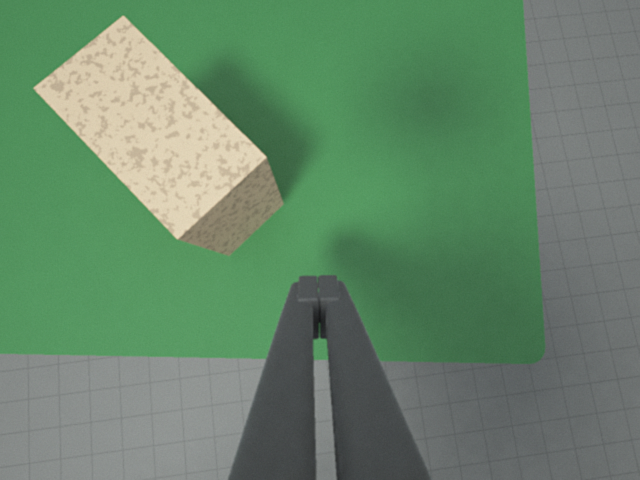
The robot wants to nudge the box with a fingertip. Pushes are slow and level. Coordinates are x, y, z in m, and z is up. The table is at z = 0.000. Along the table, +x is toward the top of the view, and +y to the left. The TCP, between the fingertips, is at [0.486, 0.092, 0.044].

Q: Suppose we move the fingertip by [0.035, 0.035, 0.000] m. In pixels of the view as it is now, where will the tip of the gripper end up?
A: [224, 199]

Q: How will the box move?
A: It slides along with almost no turn.

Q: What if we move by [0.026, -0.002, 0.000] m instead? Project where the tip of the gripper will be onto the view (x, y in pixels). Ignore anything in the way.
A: [324, 221]

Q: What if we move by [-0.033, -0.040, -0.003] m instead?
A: [430, 388]

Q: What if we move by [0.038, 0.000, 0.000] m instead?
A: [318, 190]

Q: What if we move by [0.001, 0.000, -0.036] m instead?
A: [316, 289]

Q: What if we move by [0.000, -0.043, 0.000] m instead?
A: [437, 294]
